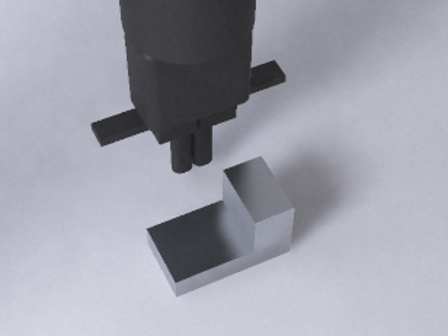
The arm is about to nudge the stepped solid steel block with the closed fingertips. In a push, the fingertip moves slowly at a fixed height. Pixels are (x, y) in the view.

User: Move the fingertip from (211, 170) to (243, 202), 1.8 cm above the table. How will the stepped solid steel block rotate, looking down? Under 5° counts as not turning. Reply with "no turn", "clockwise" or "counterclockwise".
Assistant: clockwise
